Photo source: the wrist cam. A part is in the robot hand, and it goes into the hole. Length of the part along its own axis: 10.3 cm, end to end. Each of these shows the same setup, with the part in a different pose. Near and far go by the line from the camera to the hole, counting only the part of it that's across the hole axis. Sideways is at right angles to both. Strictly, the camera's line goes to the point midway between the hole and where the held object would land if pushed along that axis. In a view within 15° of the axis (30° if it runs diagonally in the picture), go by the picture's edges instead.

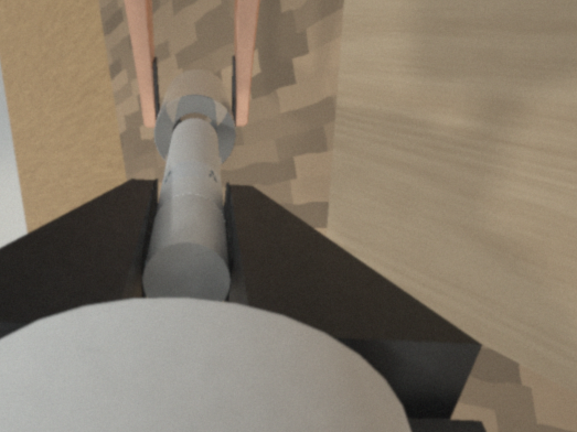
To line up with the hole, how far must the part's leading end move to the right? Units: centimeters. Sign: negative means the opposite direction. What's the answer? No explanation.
0.0
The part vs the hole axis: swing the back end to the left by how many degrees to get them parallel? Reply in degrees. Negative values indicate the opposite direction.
0
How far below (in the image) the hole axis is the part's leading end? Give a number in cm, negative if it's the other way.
0.0
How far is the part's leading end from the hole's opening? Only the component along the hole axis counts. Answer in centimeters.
Unclear when looking along the axis: probably 0 to 1.7 cm. A side view would help.

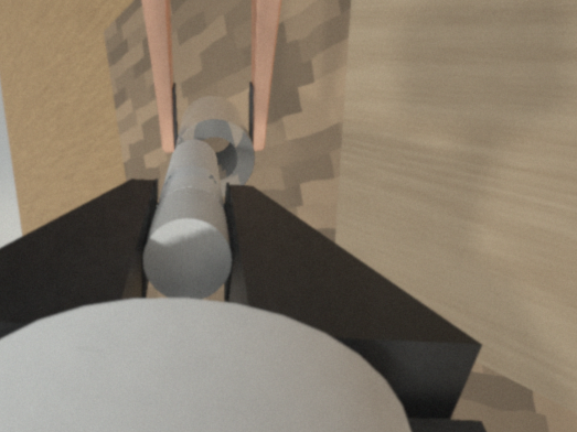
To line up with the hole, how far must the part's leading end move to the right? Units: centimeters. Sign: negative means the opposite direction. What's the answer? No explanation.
0.8
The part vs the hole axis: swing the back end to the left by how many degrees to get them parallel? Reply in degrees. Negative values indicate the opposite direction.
0
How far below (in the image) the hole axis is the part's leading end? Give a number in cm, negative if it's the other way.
-0.1
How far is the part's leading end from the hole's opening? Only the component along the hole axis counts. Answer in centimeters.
Unclear when looking along the axis: probably 0 to 1.8 cm. A side view would help.

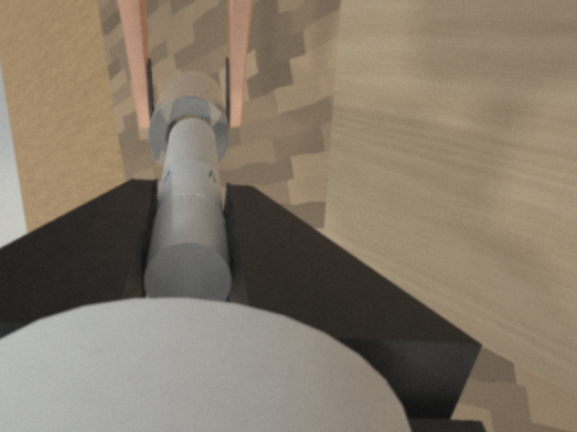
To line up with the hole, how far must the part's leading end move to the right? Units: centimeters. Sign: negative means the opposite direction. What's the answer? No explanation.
-0.2
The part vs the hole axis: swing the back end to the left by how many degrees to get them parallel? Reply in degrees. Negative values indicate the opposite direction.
1
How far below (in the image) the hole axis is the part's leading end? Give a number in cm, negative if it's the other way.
-0.1
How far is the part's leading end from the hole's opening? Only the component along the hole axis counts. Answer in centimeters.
Unclear when looking along the axis: probably 0 to 1.9 cm. A side view would help.

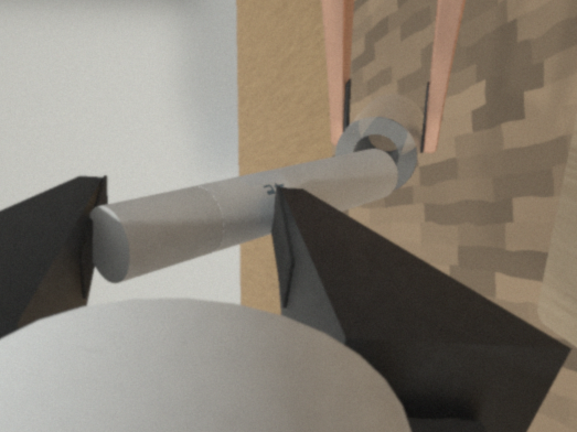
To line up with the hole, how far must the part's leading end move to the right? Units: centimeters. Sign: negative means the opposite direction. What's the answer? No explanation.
-0.4
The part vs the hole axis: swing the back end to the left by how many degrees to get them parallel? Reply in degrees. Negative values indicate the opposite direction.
-26
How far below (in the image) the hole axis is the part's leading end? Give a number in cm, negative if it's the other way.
-0.2
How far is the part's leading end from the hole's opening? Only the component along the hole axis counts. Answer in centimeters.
Unclear when looking along the axis: probably 1.9 to 4.2 cm. A side view would help.

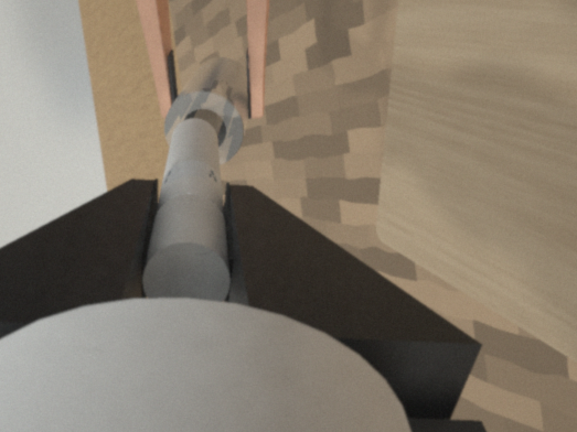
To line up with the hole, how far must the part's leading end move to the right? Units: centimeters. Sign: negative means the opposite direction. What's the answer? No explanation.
0.2
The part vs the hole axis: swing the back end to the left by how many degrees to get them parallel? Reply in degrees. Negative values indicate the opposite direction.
5
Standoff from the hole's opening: 1.2 cm

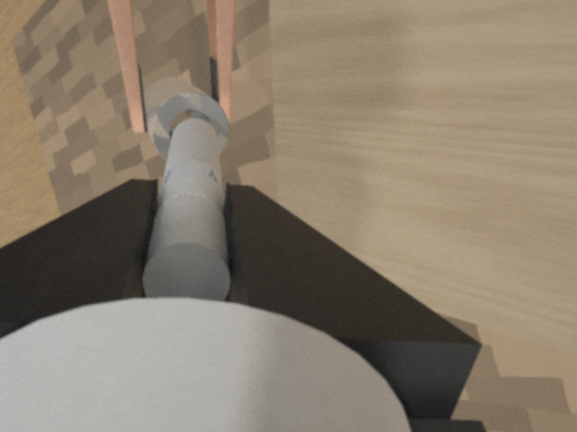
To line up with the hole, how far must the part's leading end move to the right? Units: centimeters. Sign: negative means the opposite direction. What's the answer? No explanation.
0.2
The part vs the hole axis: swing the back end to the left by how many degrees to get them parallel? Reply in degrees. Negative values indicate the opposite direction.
-10
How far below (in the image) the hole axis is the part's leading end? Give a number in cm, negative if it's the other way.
0.0
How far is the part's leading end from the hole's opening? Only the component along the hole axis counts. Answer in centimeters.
Unclear when looking along the axis: probably 0.6 to 3 cm. A side view would help.

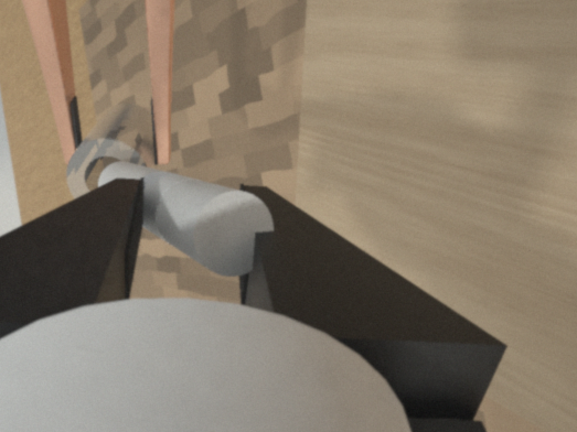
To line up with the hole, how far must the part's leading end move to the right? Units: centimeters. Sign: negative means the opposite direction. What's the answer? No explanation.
-0.5
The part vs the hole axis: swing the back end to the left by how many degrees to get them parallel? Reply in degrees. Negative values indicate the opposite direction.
12
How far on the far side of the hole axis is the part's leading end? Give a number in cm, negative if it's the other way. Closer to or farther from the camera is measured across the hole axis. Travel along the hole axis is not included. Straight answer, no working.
-0.3
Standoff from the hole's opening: 0.8 cm
